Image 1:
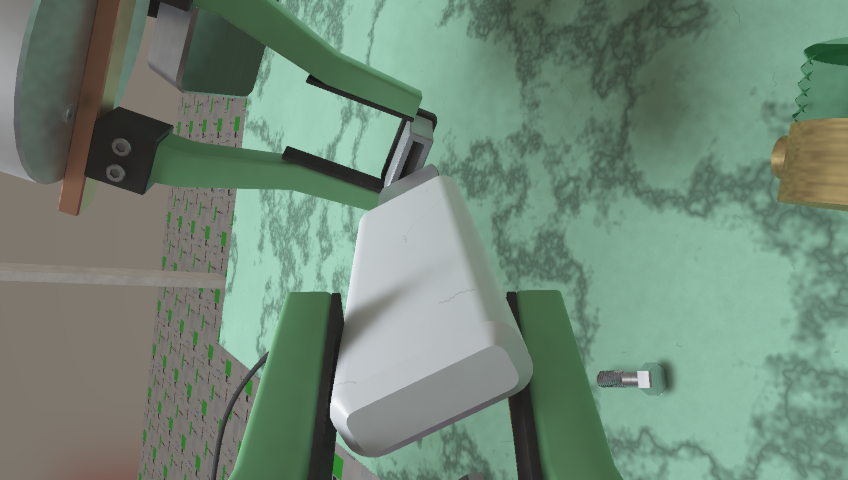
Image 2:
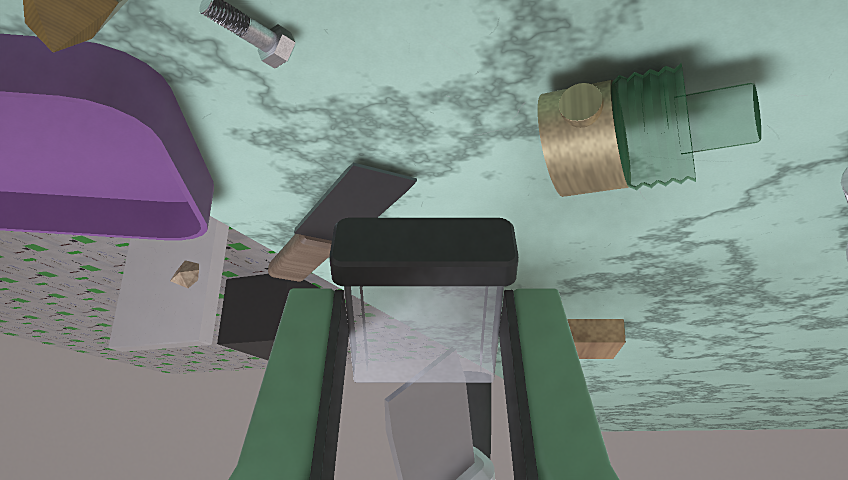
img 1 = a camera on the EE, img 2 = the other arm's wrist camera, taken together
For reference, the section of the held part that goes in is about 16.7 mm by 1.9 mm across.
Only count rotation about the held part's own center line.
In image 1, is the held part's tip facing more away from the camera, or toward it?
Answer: away
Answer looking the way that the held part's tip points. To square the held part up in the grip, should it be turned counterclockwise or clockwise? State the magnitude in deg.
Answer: clockwise, 27°
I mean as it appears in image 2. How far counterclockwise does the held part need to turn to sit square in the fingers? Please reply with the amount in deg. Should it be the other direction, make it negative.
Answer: +27
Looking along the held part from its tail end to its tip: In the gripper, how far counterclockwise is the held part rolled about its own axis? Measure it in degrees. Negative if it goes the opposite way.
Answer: +27
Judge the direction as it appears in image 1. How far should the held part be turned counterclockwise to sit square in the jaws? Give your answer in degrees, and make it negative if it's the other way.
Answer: -27
